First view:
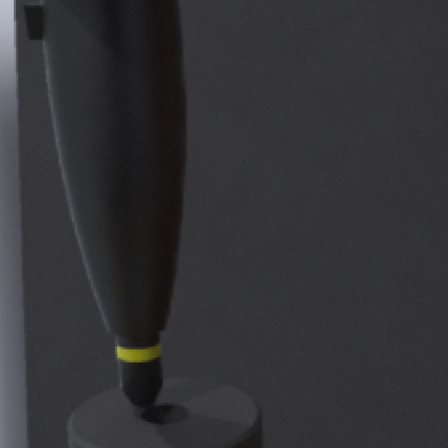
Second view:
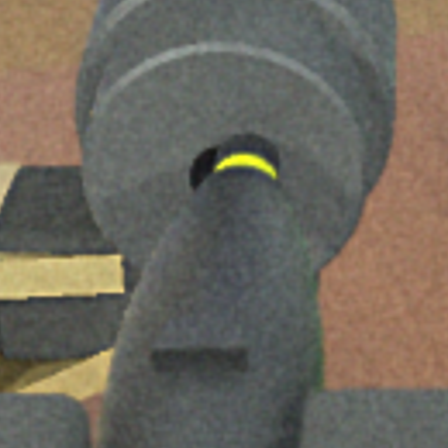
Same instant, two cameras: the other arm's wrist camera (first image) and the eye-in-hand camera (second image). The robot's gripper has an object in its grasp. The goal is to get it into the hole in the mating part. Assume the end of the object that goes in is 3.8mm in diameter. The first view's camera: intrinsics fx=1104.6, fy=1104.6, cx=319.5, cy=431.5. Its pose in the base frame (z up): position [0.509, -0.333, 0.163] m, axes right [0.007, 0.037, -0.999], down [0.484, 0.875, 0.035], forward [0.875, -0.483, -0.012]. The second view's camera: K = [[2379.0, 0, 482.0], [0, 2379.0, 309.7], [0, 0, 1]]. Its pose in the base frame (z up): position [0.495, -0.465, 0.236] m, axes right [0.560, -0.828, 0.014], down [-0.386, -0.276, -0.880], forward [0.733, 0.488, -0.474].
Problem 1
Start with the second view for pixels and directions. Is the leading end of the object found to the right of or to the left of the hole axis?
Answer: right
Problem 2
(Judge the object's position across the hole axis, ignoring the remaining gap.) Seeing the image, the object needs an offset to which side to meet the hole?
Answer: The left
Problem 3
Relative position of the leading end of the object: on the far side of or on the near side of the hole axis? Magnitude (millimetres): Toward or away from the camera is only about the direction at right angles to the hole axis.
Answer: near side, 2.3 mm
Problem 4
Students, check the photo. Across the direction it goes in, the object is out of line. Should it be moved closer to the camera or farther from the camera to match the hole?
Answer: Farther
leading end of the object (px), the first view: [143, 402]
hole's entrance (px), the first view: [165, 414]
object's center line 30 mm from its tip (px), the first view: [114, 48]
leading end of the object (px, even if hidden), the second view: [249, 149]
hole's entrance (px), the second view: [225, 178]
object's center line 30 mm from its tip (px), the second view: [211, 423]
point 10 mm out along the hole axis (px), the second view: [212, 258]
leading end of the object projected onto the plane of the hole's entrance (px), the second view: [250, 146]
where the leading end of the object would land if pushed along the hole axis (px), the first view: [143, 407]
